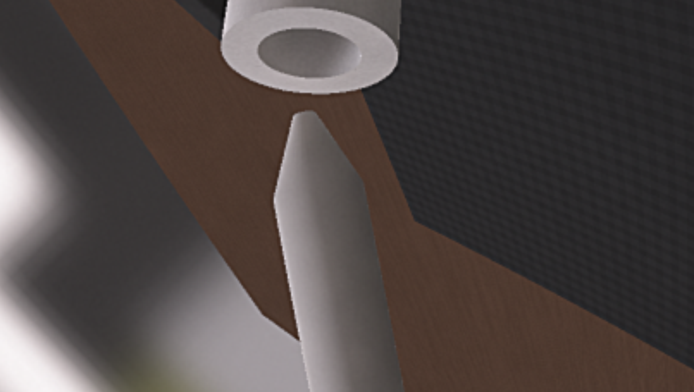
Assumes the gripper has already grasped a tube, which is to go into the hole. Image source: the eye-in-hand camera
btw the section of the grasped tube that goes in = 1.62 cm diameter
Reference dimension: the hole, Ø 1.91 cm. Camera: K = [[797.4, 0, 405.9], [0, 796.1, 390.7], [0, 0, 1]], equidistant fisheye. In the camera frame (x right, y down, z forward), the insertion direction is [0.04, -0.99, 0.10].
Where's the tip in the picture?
x=304, y=114
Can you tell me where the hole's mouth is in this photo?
x=309, y=54
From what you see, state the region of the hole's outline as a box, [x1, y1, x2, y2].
[257, 28, 361, 78]
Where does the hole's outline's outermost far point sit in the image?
x=306, y=77
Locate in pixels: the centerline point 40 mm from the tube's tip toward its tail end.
x=345, y=332
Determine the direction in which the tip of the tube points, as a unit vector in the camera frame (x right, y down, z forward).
[-0.19, -0.98, -0.07]
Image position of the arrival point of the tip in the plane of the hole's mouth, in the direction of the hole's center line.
x=309, y=56
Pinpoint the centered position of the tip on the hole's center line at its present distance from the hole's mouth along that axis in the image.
x=303, y=112
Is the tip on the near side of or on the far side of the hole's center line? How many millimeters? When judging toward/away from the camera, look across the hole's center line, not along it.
Far side, 0.8 mm
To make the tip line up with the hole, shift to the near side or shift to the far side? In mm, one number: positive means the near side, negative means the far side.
+0.8
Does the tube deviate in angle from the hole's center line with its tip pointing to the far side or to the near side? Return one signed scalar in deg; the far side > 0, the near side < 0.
-7
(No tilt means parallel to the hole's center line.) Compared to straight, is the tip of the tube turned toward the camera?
Yes
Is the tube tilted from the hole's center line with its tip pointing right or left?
Left
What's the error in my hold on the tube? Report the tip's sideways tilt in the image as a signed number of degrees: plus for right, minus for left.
-15°
